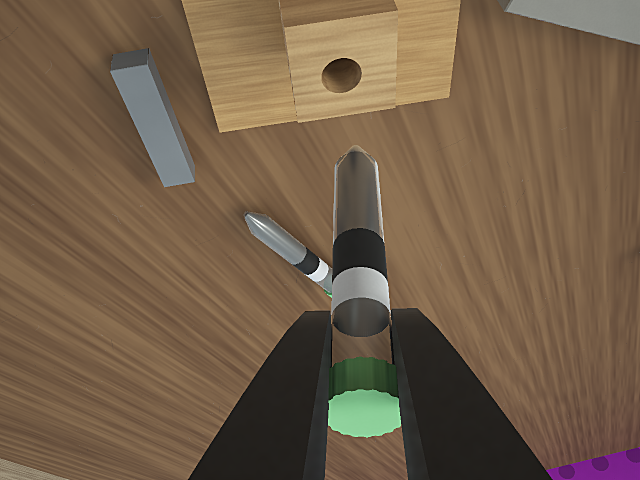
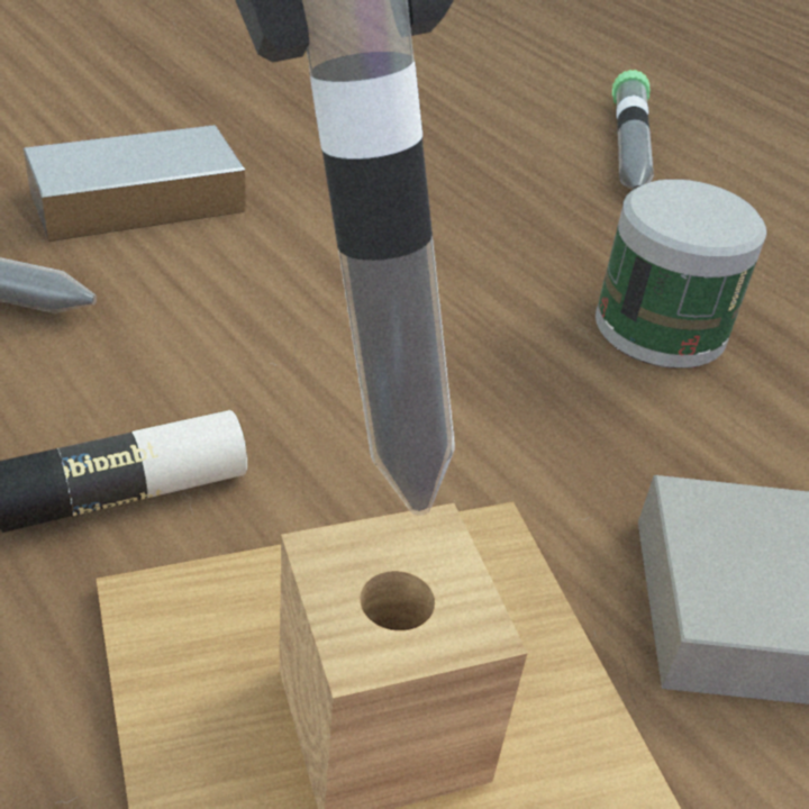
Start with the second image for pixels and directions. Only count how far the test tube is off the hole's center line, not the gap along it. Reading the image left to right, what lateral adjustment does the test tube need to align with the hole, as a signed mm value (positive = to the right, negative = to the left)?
-1.9 mm
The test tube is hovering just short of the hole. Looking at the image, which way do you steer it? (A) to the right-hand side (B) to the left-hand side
B
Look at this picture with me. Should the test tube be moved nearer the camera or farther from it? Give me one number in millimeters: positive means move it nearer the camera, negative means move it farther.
-5.8 mm
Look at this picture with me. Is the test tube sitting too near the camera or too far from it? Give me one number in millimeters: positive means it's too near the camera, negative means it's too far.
+5.8 mm
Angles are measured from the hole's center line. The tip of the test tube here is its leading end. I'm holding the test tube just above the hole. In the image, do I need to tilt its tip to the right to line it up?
No
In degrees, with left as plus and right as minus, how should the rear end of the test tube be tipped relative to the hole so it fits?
-12.2°
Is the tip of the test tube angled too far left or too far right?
Too far right
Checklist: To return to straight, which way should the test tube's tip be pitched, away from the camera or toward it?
The tip should be pitched 7.1° away from the camera.
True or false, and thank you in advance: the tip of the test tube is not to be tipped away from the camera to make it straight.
False
